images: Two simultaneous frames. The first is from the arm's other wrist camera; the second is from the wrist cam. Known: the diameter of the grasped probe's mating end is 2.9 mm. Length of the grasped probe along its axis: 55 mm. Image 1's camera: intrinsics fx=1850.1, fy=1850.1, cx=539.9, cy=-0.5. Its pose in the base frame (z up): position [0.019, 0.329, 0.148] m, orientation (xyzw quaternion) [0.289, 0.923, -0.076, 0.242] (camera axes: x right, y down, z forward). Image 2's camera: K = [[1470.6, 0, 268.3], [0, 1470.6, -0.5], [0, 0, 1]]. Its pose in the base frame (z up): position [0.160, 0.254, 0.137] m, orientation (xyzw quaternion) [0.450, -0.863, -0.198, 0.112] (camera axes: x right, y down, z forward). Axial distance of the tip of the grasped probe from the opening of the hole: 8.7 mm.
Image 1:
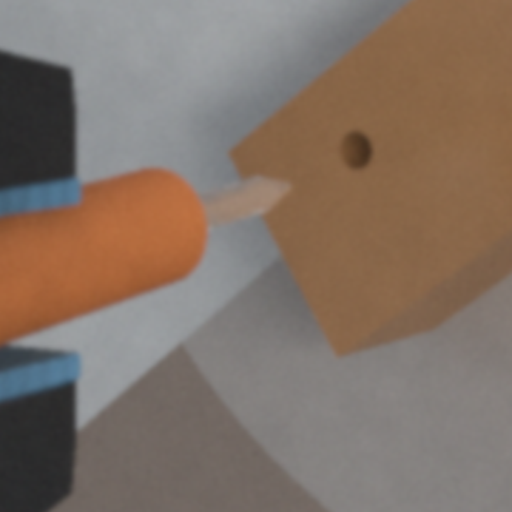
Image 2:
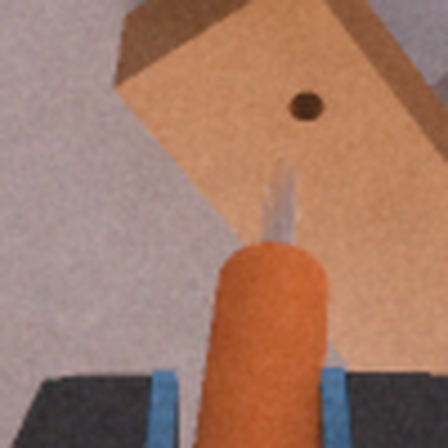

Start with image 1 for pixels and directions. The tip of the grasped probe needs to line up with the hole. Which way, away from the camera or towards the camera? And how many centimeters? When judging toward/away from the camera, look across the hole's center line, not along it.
towards, 0.1 cm
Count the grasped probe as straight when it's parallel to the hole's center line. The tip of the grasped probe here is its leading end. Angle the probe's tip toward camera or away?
toward
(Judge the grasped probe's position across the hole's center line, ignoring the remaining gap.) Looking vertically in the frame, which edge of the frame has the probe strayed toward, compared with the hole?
The bottom edge
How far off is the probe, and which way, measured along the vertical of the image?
2 mm toward the bottom
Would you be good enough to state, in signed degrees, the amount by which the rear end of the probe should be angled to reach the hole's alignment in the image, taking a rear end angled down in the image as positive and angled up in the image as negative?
-5°
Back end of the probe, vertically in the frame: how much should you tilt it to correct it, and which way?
5°, up
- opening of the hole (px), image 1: [356, 150]
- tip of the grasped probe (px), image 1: [289, 185]
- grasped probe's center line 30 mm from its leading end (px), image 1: [40, 262]
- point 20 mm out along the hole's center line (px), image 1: [203, 169]
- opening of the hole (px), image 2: [306, 106]
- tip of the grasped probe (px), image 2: [285, 153]
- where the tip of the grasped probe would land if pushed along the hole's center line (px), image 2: [283, 102]
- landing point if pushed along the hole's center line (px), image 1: [351, 176]
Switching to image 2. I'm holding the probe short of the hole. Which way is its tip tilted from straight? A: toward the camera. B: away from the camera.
A
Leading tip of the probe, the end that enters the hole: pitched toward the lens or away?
Toward the lens
